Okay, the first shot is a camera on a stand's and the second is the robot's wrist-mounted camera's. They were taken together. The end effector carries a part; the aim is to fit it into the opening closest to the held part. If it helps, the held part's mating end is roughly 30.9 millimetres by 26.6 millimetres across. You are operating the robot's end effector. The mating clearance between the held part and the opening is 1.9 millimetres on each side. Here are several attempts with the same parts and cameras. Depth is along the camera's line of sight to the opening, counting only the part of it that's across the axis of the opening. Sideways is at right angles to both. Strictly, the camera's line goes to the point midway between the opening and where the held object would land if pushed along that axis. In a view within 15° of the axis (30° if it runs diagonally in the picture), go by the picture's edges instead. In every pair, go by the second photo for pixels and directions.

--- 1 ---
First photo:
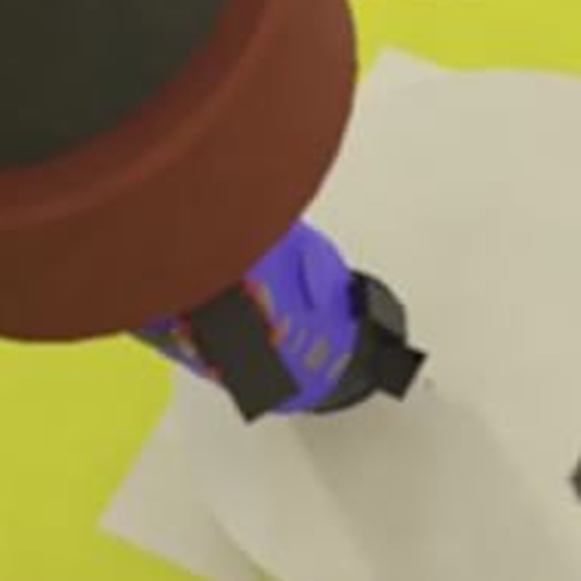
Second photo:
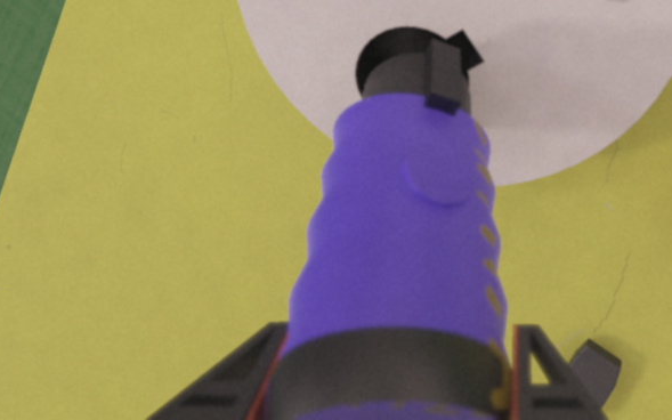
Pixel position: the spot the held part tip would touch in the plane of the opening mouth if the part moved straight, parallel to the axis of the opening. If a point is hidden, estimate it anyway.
(421, 84)

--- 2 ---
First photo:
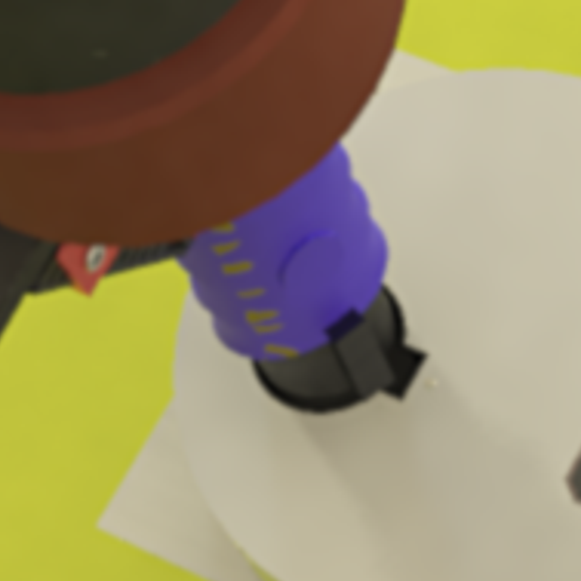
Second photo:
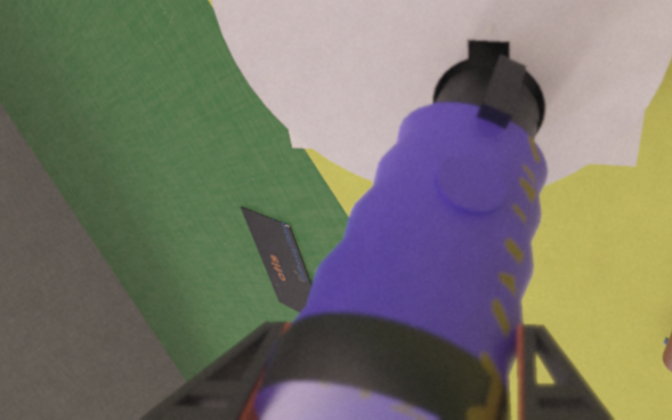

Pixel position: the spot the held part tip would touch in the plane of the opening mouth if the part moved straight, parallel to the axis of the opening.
(489, 106)

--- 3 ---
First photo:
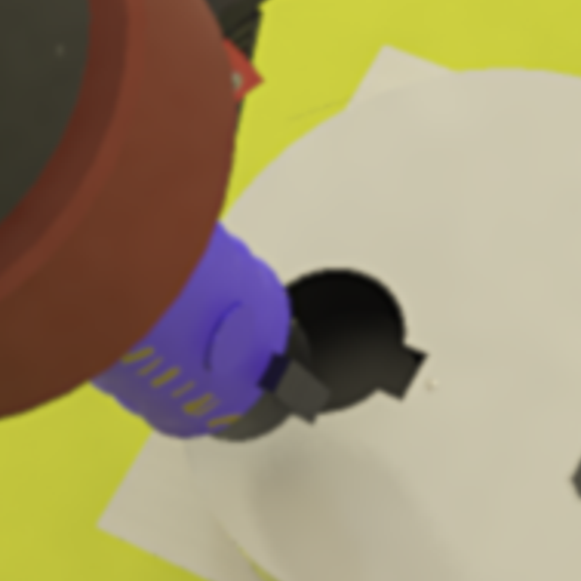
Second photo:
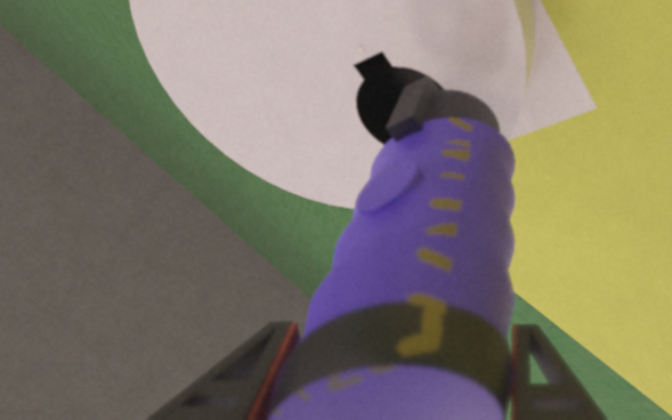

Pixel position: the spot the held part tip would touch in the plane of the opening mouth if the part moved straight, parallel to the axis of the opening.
(460, 112)

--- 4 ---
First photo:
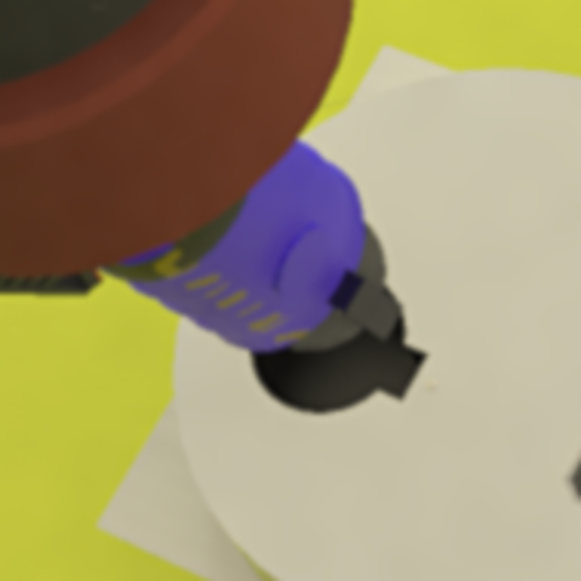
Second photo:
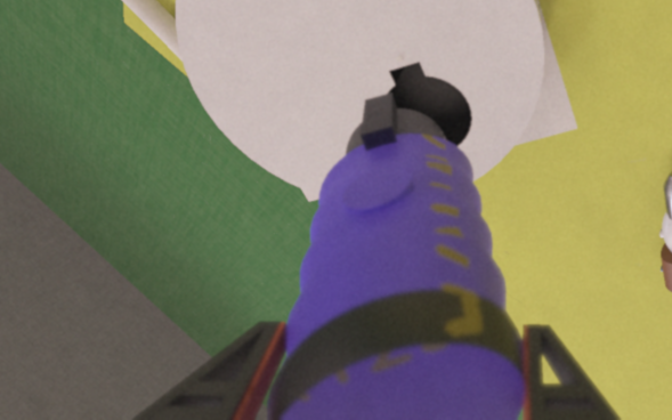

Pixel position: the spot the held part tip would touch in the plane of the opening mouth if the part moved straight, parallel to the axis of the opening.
(418, 98)

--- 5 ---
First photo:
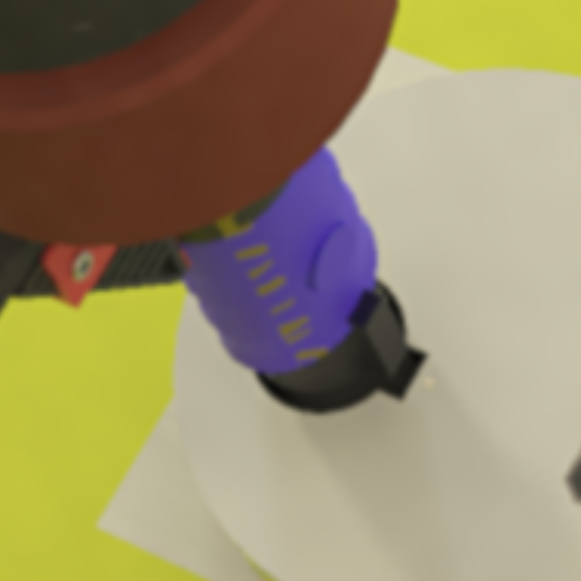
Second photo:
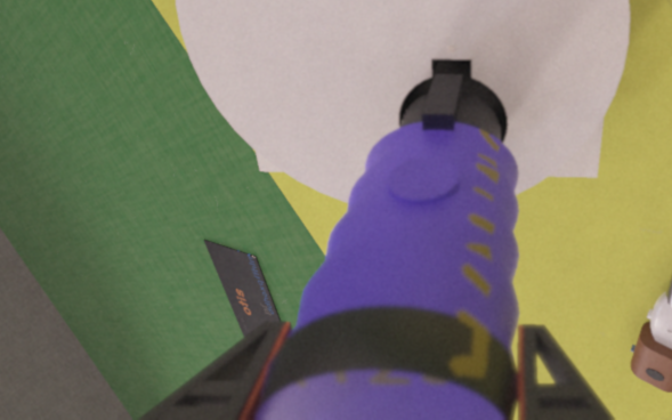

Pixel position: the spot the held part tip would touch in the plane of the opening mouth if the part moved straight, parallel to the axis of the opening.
(453, 123)

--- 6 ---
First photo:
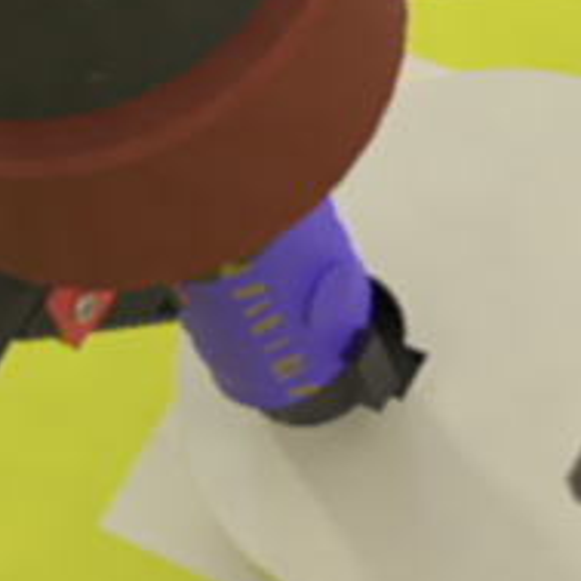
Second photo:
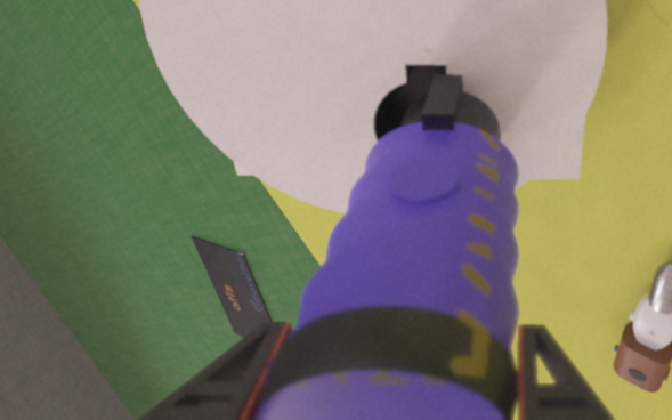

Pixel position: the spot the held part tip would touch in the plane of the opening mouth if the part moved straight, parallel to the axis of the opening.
(452, 128)
